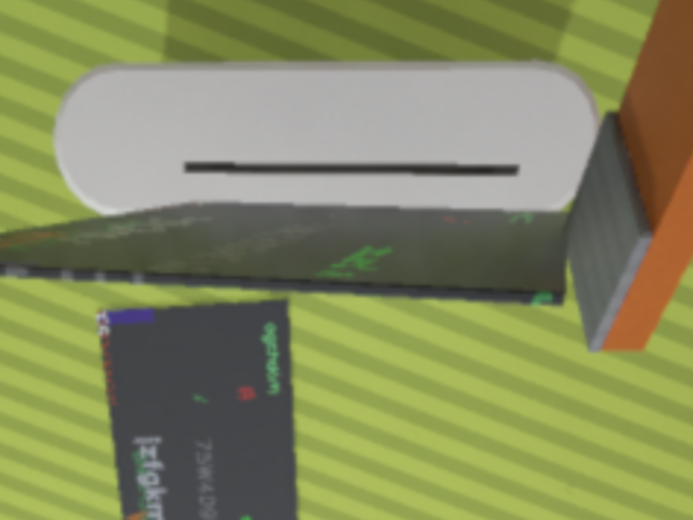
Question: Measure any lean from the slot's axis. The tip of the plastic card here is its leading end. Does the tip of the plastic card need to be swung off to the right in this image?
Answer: No.
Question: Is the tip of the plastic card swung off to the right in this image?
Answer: Yes.
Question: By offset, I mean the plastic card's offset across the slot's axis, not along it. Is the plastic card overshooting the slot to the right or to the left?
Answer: right
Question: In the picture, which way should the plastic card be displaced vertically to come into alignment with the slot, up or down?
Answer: Up
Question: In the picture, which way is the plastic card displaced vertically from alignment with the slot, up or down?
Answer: Down
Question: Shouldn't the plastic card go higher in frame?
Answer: Yes
